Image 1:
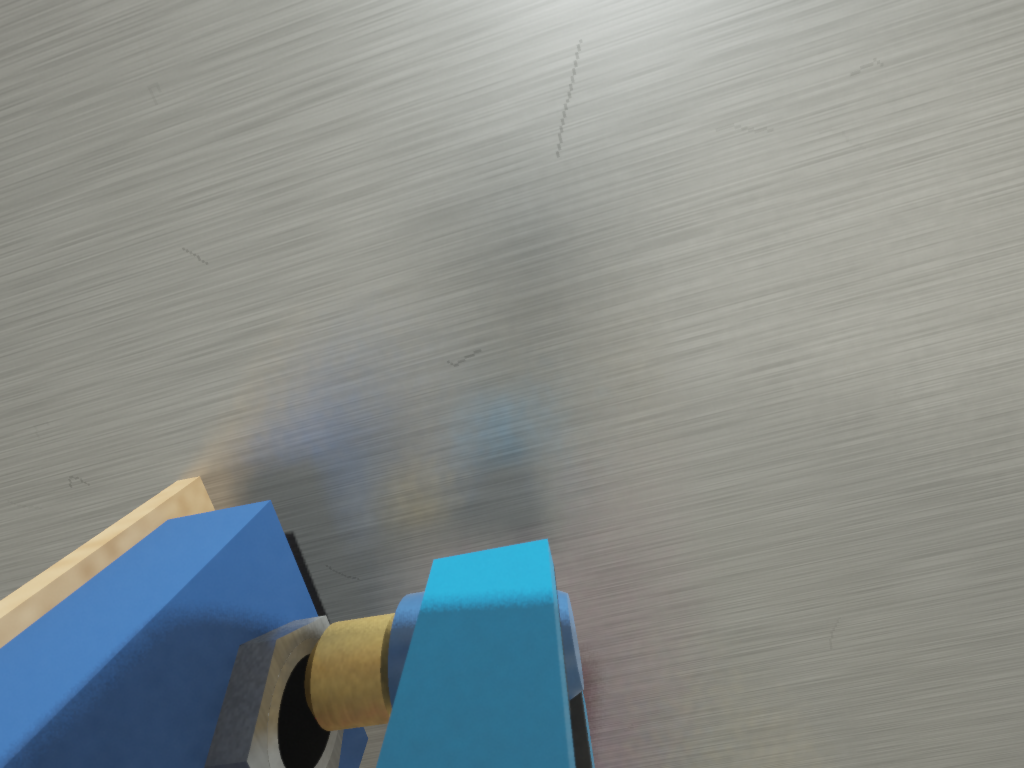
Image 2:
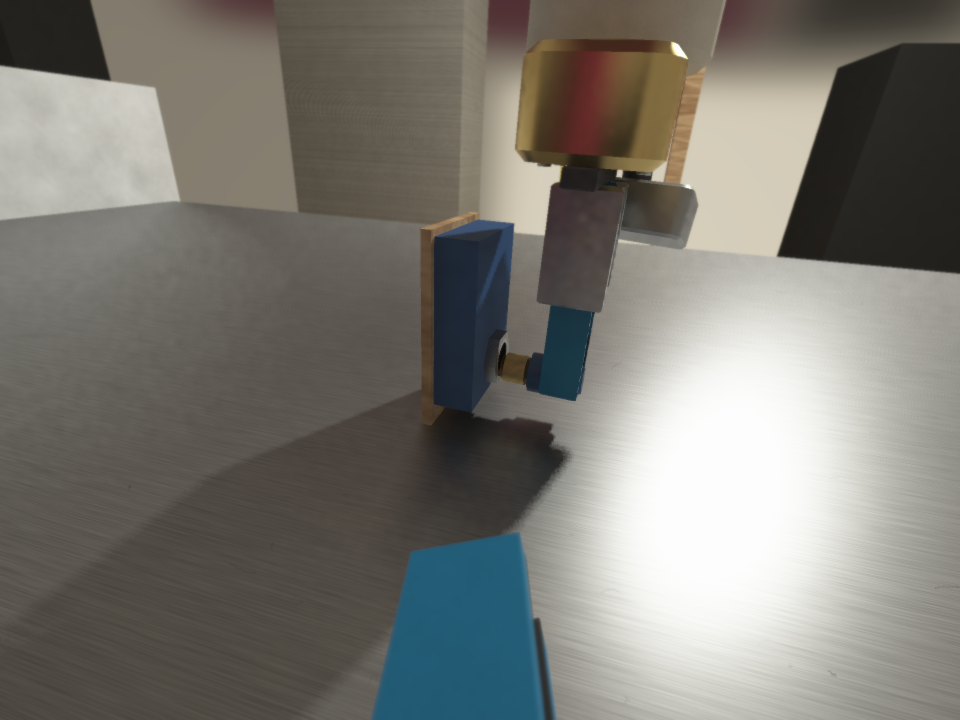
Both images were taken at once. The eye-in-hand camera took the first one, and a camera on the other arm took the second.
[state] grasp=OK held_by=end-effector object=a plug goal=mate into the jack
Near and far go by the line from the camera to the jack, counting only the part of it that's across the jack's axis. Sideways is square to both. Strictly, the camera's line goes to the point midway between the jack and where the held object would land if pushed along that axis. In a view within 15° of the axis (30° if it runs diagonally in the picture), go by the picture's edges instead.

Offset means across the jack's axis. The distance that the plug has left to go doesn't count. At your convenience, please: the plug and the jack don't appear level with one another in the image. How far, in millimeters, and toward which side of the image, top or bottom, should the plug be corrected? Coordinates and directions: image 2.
Toward the top, 4.1 mm

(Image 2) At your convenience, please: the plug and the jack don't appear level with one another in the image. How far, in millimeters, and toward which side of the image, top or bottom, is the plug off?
Toward the bottom, 4.1 mm

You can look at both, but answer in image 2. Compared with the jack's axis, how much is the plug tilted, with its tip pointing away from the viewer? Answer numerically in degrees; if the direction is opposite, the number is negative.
1

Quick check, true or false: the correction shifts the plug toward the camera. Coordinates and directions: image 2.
True

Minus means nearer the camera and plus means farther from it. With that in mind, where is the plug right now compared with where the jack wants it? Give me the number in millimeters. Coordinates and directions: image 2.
+2.9 mm

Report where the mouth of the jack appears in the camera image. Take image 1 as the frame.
(308, 711)

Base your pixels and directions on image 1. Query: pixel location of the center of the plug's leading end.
(322, 675)

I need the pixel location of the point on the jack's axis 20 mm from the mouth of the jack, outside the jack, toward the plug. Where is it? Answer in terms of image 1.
(447, 691)

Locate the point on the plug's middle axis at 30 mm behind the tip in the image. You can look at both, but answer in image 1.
(520, 647)

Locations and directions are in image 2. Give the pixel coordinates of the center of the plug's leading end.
(502, 365)

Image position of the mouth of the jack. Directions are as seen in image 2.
(502, 357)

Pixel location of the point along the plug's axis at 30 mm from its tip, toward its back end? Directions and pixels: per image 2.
(565, 377)

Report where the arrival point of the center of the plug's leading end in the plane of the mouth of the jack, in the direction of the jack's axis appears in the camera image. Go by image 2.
(502, 365)

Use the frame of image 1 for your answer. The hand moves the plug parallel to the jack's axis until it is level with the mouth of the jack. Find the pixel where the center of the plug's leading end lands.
(321, 675)
